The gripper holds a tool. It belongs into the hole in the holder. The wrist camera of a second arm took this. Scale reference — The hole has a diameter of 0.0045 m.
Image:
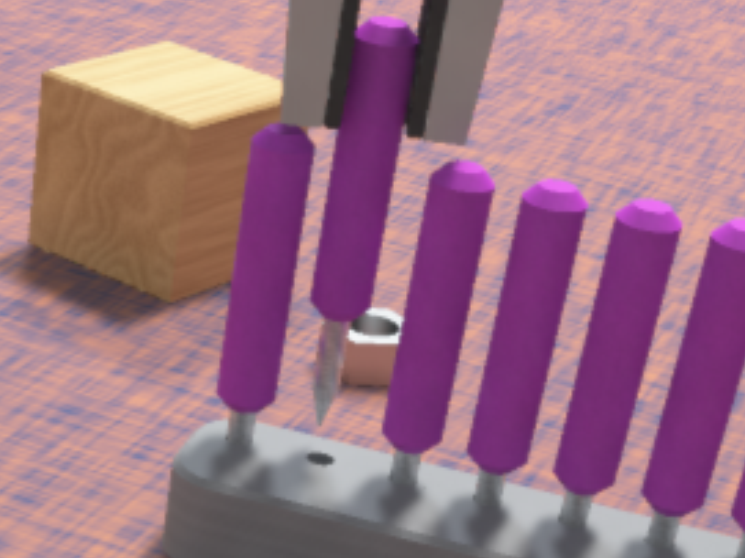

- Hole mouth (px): (320, 458)
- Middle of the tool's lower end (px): (319, 425)
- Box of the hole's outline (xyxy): [306, 452, 334, 465]
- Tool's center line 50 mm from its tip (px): (374, 101)
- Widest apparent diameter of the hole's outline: 29 px
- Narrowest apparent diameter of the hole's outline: 12 px
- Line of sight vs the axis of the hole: 65°
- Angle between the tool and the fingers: 0°
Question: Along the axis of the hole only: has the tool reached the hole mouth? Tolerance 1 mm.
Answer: No
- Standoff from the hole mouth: 3.5 mm
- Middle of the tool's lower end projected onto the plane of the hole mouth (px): (315, 445)
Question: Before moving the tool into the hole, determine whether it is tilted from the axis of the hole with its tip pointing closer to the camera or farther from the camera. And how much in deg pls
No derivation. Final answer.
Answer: 0°
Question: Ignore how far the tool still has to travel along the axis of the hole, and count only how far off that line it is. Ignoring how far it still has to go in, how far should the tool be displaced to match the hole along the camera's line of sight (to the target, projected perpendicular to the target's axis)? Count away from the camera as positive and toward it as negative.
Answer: -4.4 mm
